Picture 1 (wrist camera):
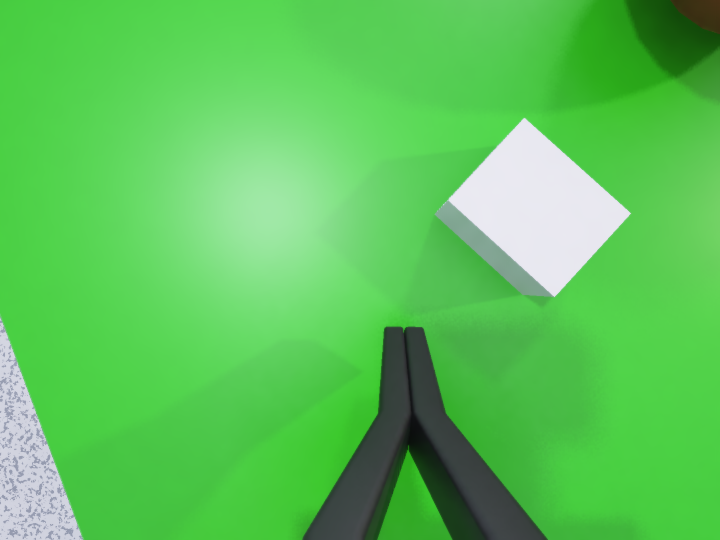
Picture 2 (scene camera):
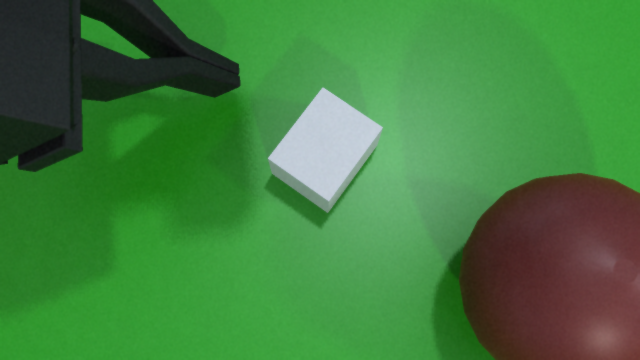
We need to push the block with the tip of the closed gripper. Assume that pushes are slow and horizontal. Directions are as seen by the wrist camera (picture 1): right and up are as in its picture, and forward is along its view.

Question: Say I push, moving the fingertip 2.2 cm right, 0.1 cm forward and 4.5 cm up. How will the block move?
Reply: It slides, and turns clockwise by about 45° (seen from above).
